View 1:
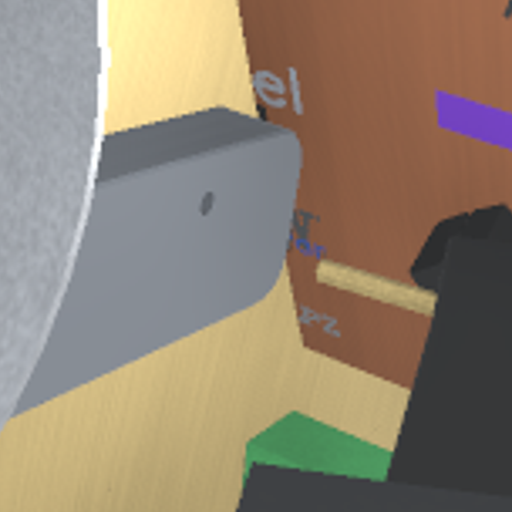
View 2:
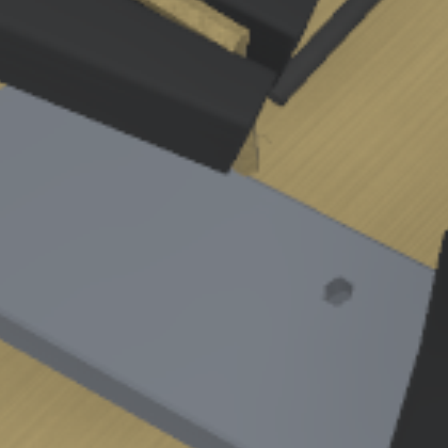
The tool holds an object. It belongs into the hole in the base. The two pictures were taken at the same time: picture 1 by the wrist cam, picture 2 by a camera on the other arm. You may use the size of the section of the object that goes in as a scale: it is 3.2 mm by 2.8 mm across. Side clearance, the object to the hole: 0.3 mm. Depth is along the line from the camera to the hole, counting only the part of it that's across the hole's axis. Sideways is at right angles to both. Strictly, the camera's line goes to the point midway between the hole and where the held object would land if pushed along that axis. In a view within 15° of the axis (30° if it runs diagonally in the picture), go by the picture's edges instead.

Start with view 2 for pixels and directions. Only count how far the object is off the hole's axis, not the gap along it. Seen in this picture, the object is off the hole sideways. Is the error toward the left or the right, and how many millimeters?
Toward the left, 4.6 mm
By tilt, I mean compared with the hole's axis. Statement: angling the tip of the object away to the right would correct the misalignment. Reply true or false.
true
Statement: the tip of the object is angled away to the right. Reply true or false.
false
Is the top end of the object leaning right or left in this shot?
Right.
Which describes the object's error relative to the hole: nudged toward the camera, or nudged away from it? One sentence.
It's nudged away from the camera.
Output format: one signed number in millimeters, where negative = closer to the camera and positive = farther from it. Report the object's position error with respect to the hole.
6.3
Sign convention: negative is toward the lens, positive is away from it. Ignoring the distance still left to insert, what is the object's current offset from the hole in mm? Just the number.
6.3
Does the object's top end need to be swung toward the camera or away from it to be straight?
The top end needs to be swung away from the camera.
